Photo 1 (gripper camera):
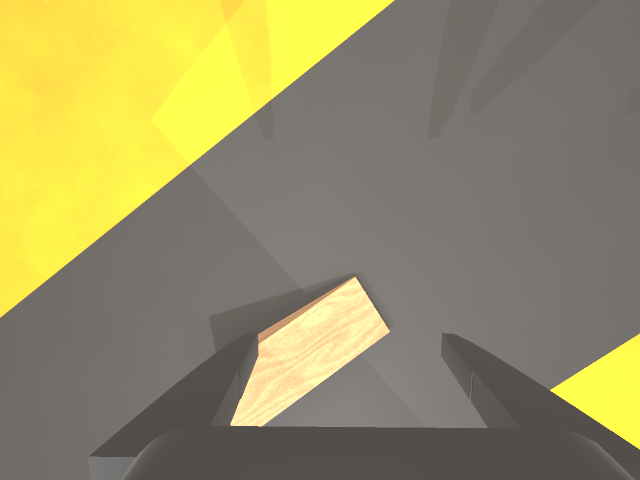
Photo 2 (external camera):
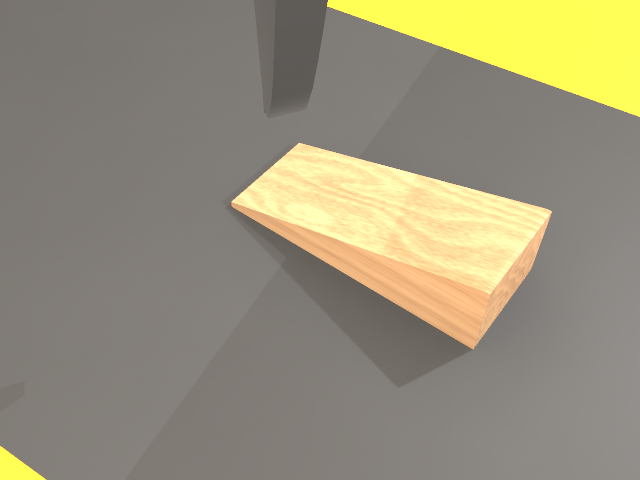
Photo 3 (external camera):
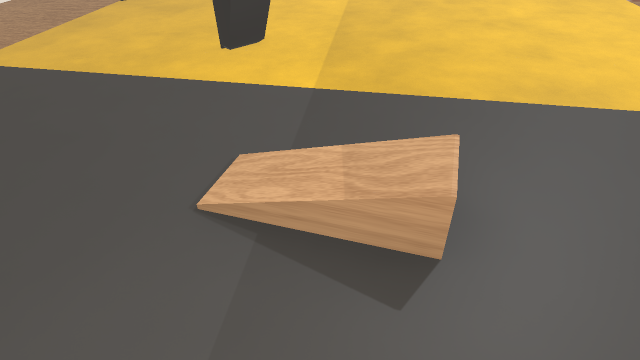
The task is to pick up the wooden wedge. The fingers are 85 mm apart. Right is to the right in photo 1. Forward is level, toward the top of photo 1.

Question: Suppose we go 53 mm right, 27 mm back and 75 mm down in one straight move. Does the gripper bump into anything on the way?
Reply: No.
